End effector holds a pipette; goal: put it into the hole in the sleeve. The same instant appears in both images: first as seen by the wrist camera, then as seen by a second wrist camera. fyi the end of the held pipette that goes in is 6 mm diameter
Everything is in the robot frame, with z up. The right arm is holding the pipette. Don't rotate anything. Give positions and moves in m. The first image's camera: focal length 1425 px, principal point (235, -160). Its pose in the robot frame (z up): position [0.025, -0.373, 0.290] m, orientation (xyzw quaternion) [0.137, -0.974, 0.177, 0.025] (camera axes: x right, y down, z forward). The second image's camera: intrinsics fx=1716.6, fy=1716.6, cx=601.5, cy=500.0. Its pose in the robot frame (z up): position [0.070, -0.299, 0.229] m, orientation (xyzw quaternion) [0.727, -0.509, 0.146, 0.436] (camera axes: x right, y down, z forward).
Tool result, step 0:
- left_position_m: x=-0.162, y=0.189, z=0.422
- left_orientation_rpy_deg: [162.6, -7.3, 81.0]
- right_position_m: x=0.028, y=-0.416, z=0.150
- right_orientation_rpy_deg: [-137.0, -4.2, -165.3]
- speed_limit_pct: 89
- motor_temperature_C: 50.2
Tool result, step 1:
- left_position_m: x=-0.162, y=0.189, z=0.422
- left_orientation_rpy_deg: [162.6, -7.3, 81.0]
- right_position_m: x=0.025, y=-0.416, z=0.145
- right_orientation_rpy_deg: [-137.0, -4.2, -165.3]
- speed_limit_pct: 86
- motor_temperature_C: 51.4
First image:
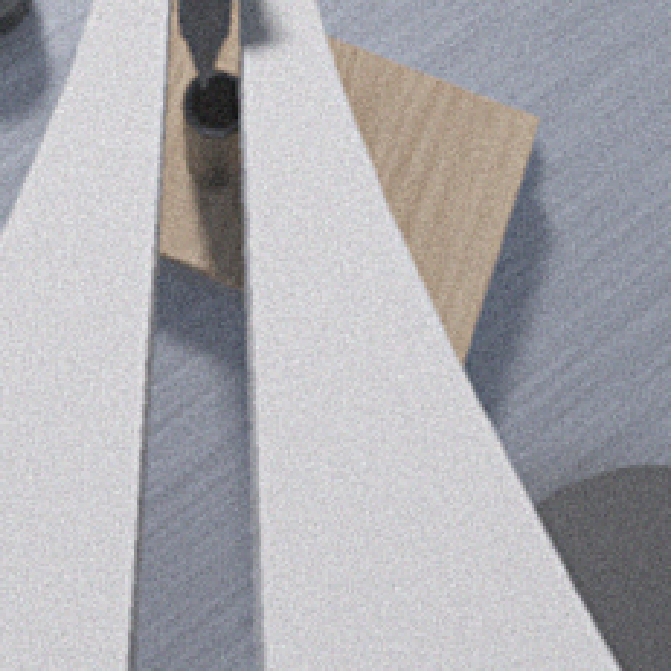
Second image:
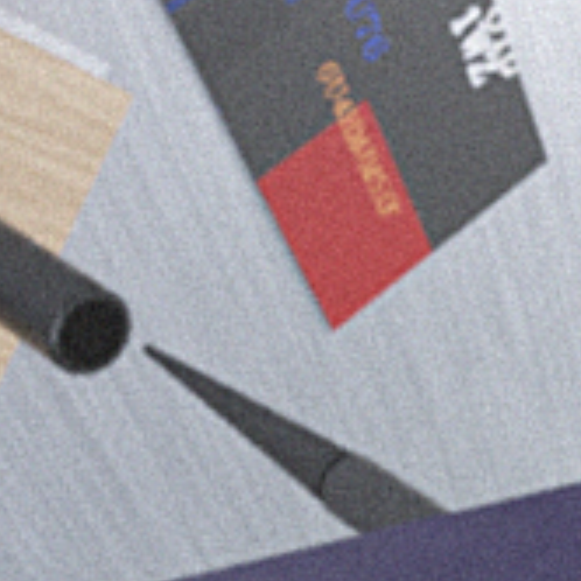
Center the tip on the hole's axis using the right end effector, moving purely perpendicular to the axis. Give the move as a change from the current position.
x=-0.002, y=0.000, z=0.000
